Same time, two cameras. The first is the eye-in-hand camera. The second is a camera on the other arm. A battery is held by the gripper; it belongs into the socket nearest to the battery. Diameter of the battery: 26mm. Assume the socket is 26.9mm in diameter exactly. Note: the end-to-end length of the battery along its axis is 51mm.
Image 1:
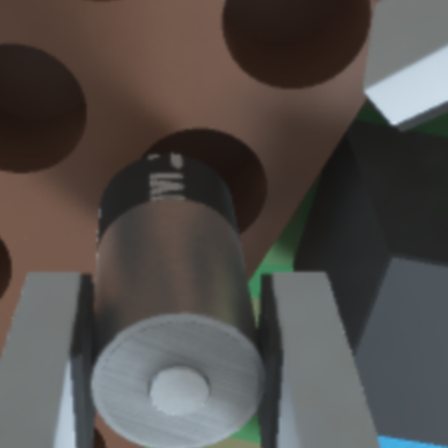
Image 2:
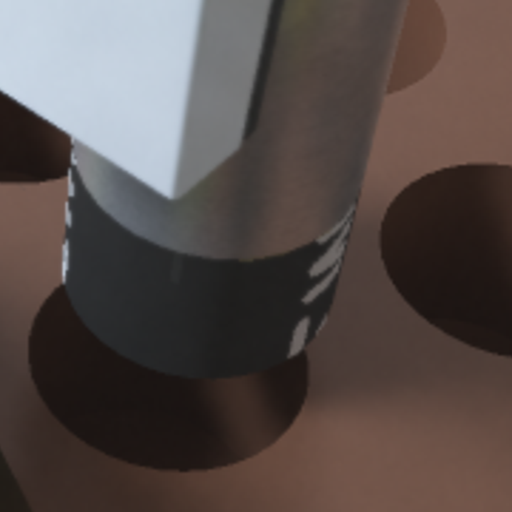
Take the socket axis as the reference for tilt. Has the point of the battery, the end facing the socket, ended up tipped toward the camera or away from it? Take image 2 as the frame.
Away from it
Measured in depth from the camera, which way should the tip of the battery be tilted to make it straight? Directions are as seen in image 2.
Toward the camera
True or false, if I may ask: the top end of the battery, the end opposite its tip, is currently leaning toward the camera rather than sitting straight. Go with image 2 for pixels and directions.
True
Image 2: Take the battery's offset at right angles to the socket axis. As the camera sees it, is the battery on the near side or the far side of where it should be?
the far side
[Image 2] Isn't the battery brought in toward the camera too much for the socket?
No
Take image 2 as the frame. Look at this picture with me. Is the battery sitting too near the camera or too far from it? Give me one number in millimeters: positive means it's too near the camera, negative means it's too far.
-6.8 mm
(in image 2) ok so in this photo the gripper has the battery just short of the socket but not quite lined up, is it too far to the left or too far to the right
too far to the right
